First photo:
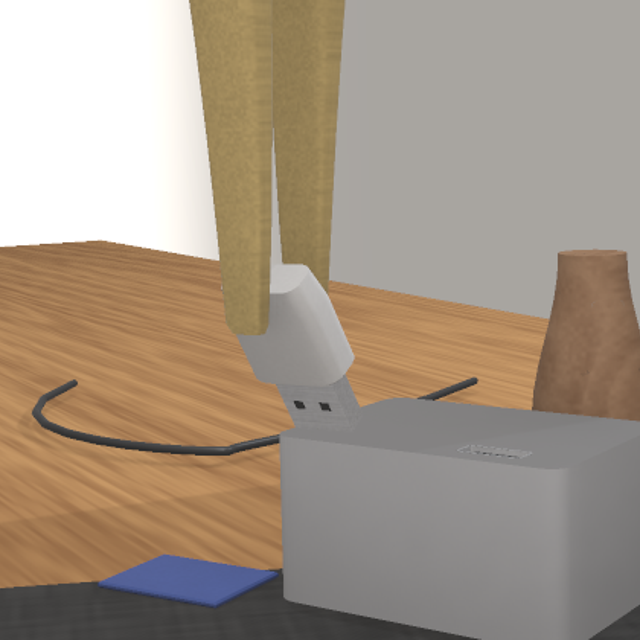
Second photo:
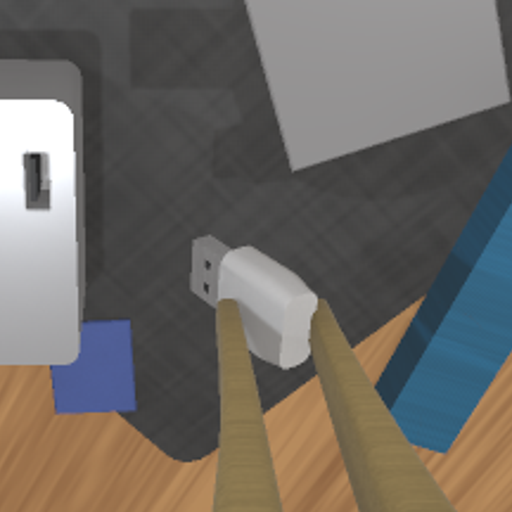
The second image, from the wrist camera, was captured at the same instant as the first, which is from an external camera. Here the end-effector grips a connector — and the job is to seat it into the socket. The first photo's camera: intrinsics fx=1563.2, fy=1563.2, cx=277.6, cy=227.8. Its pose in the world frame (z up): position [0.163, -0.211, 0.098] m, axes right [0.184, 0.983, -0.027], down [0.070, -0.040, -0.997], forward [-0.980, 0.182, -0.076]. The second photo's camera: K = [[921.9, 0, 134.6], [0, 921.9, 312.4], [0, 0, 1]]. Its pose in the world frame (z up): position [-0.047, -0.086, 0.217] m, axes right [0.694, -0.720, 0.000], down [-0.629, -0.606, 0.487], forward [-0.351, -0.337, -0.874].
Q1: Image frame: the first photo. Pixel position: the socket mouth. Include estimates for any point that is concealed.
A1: x=494, y=451
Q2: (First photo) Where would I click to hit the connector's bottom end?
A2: x=329, y=422
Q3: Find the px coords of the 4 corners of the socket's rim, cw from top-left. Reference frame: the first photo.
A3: x=457, y=450, x=471, y=445, x=531, y=452, x=518, y=458
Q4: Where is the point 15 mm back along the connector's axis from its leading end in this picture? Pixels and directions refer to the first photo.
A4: x=299, y=355
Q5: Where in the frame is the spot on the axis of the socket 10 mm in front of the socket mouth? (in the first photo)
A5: x=493, y=398
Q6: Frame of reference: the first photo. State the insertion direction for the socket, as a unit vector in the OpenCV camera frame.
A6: [0.03, 1.00, 0.08]
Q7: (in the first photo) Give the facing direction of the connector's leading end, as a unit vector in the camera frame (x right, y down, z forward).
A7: [0.35, 0.81, 0.47]
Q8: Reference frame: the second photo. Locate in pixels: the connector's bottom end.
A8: x=199, y=262
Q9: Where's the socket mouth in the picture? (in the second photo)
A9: x=37, y=182
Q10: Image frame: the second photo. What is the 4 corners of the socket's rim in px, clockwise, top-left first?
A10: x=23, y=153, x=48, y=153, x=50, y=209, x=26, y=209
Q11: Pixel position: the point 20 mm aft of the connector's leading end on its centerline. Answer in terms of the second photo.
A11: x=259, y=304
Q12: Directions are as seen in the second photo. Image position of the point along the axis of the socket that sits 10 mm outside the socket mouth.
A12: x=32, y=200
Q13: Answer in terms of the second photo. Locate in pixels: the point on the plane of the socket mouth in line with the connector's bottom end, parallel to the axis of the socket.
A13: x=196, y=241
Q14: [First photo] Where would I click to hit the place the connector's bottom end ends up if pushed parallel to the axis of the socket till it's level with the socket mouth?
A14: x=331, y=481
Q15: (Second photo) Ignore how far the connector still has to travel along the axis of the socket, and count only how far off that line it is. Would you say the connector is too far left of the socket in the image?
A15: No
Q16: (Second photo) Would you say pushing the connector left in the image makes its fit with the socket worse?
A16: No
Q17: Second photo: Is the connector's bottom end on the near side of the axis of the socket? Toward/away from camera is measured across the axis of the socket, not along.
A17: no
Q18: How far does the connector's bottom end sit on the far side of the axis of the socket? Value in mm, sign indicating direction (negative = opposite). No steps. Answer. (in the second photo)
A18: 12.2
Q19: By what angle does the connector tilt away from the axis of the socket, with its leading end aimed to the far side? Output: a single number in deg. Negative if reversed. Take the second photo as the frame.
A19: -1
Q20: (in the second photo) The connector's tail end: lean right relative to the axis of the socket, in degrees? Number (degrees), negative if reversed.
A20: 32
